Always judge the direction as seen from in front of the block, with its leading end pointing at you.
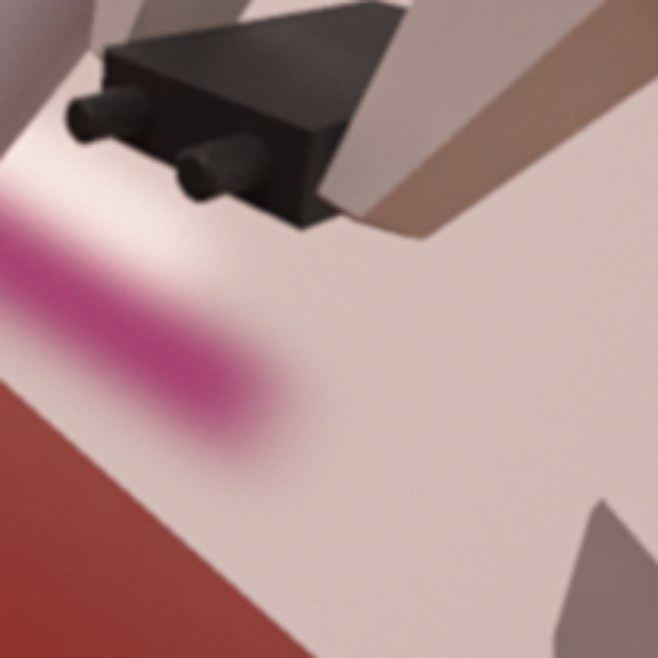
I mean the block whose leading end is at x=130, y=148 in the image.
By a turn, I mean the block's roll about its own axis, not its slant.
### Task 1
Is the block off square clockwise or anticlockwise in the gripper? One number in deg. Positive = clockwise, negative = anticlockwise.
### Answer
-7
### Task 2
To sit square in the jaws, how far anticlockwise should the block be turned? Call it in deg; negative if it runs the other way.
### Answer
-7
